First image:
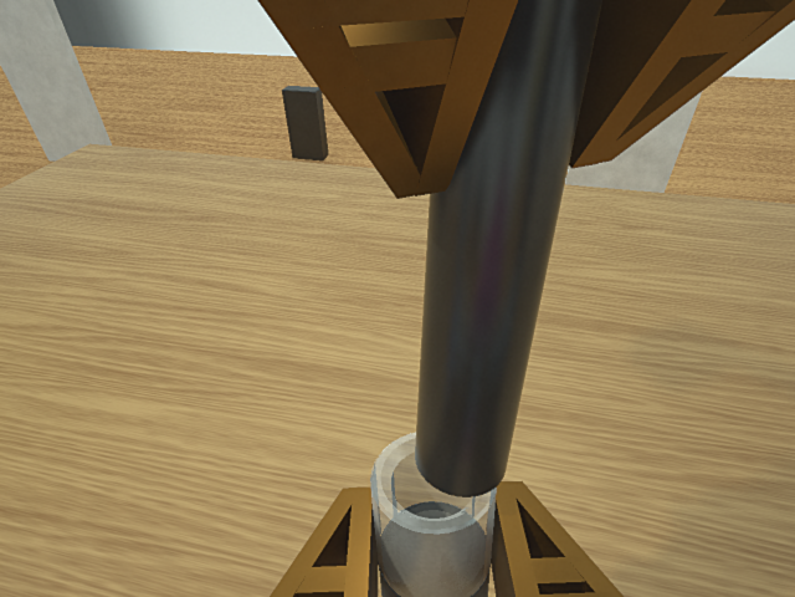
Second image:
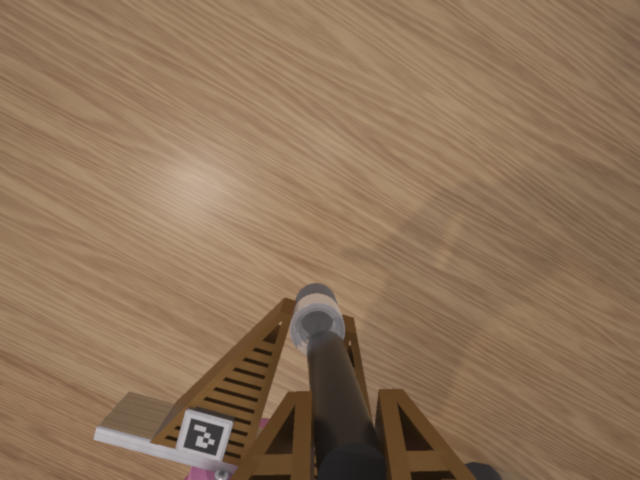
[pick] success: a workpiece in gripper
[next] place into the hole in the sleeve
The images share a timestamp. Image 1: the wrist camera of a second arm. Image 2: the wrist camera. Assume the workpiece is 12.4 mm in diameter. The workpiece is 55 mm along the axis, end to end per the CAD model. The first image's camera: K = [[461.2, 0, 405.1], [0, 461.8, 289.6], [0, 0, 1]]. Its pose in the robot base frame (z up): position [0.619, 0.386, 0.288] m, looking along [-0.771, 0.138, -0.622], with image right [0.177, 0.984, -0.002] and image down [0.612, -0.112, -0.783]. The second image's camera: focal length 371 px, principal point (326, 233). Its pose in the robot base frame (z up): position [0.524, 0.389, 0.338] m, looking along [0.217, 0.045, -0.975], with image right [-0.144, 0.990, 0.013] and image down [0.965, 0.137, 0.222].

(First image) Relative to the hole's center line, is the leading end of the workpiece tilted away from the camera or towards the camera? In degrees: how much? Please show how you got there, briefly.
If it were straight, the workpiece would be seen about 43° from end-on
It's seen about 41° from end-on
Its rear end leans 43 - 41 = 2° towards the camera, so its leading end points away from the camera
Answer: away, 2°

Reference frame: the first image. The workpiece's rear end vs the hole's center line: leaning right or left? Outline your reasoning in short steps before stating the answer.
Leading end at (460, 456)
50 mm back along its center line: (514, 36)
If it were straight, that would be at (470, 36)
The difference has a component of 41.8 px right
At about 12.07 px/mm, that's 41.8 / 12.07 = 3.5 mm
Its rear end leans asin(3.5 / 50) = 4° that way, so its leading end points left
Answer: right

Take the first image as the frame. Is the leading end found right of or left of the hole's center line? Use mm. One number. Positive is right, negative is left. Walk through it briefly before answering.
Leading end at (460, 456), hole at (432, 474)
Gap along the axis ≈ 6.7 mm
Pushed straight in, it lands at (459, 491)
Its miss has a component of 26.5 px right
Scale that way ≈ 6.91 px/mm
Offset = 26.5 / 6.91 = 3.8 mm
Answer: 3.8
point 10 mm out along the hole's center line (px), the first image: (432, 422)
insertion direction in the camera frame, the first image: [0.04, 0.89, 0.45]
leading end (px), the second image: (325, 349)
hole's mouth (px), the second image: (317, 330)
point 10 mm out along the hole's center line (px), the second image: (318, 339)
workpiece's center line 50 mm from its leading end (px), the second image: (349, 457)
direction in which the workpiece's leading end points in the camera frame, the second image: [-0.09, -0.09, 0.99]
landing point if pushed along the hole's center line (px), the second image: (324, 342)

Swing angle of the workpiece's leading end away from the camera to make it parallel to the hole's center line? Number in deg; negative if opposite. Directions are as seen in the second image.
4
